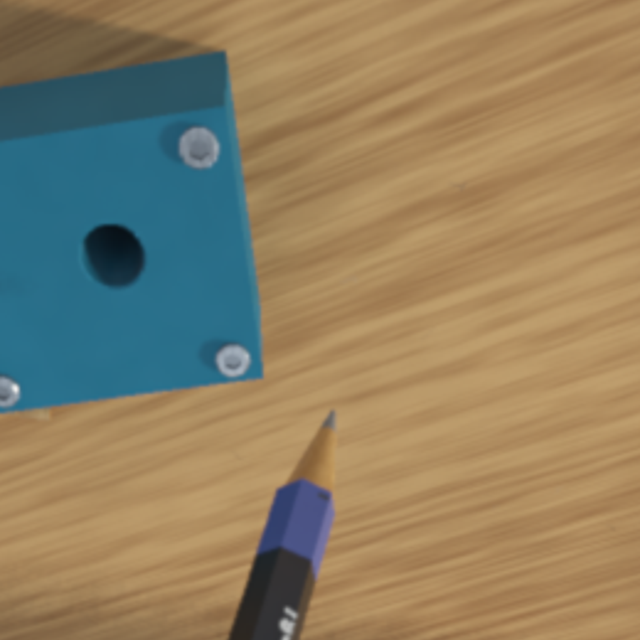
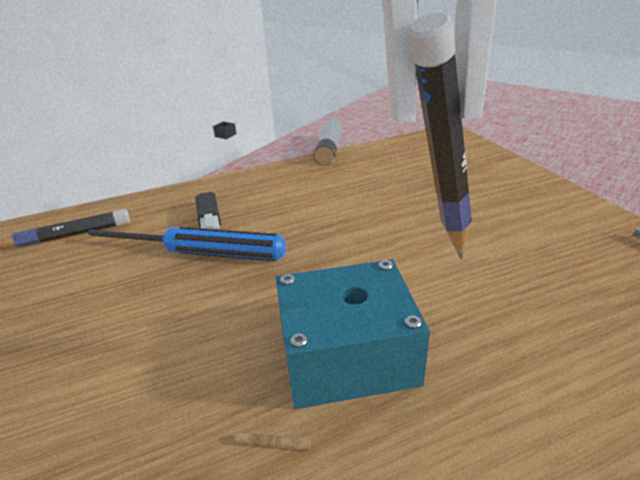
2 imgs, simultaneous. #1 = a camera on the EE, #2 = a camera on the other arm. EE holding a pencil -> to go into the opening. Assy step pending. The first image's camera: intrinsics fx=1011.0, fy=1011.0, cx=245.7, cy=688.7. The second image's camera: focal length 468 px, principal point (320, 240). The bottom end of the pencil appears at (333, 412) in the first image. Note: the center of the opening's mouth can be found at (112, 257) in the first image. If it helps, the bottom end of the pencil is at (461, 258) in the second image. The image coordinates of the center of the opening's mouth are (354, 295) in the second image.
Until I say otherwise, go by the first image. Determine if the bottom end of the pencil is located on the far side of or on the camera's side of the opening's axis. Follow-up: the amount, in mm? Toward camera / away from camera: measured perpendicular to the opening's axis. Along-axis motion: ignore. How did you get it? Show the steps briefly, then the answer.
The first image: leading end at (333, 412), opening at (112, 257)
The second image: leading end at (461, 258), opening at (354, 295)
Let g be the gap along the axis, d the offset away from the first image's camera, and s the offset to the right in the first image
s ≈ 40.6 mm
In the first image it looks 14.8 mm out along the axis: 0.4 g + 0.89 d - 0.23 s = 14.8
In the second image it looks 14.2 mm out along the axis: 0.75 g - 0.66 d + 0.04 s = 14.2
Solving: g = 29.1 mm, d = 14.0 mm
Answer: 14.0 mm to the far side
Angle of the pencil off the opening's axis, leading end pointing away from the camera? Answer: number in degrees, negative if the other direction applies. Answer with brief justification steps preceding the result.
Leading end at (333, 412)
30 mm back along its center line: (294, 539)
If it were straight, that would be at (346, 512)
The difference has a component of 35.4 px away from the camera
At about 5.13 px/mm, that's 35.4 / 5.13 = 6.9 mm
Its tail end leans asin(6.9 / 30) = 13° that way, so its leading end points towards the camera
Answer: -13
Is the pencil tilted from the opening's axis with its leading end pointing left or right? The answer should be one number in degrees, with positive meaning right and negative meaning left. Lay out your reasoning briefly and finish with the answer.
Leading end at (333, 412)
30 mm back along its center line: (294, 539)
If it were straight, that would be at (346, 512)
The difference has a component of 47.6 px left
At about 6.25 px/mm, that's 47.6 / 6.25 = 7.6 mm
Its tail end leans asin(7.6 / 30) = 15° that way, so its leading end points right
Answer: +15
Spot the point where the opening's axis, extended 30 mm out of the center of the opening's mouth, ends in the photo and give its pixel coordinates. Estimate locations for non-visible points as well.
(97, 332)
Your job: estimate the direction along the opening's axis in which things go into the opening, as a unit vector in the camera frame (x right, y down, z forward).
[-0.01, -0.71, 0.70]
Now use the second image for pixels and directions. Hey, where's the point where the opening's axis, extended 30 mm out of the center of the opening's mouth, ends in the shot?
(354, 240)
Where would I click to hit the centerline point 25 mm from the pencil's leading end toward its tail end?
(455, 214)
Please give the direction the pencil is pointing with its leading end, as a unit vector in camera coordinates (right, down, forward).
[0.30, 0.64, 0.71]
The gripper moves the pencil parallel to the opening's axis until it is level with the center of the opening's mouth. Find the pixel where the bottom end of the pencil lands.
(452, 313)
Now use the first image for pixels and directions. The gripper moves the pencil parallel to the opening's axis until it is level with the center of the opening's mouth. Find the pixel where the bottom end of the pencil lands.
(322, 335)
